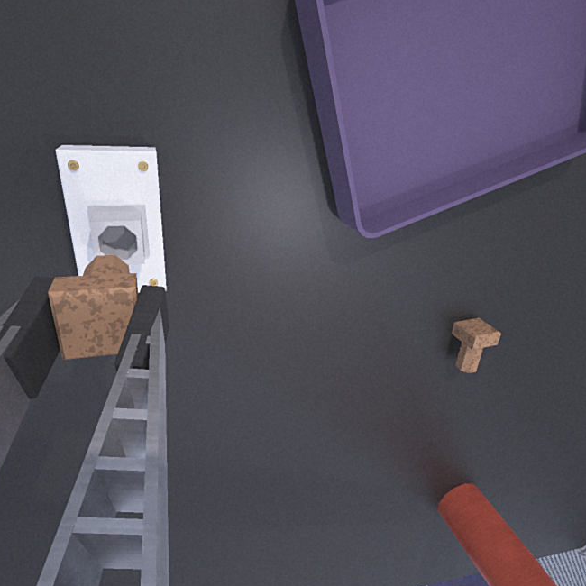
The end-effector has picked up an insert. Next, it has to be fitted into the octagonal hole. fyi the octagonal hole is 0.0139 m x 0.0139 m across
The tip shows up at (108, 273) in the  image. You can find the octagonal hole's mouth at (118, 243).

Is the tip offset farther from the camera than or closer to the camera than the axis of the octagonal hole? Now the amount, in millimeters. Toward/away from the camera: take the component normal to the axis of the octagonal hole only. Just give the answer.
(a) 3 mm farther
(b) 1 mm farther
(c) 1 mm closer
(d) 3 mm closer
a
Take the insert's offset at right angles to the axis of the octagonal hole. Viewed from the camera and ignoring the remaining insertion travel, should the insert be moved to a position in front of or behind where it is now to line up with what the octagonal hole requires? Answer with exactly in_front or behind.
in_front
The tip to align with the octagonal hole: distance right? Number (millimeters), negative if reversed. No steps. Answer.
+1
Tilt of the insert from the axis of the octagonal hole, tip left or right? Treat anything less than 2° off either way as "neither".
neither
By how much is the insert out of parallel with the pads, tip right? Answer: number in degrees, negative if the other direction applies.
-14
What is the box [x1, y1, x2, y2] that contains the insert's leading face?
[85, 254, 130, 291]
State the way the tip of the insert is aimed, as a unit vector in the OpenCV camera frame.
[-0.28, -0.45, 0.85]
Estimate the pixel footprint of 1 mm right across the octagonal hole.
2.8
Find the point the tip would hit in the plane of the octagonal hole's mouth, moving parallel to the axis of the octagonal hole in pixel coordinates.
(113, 249)
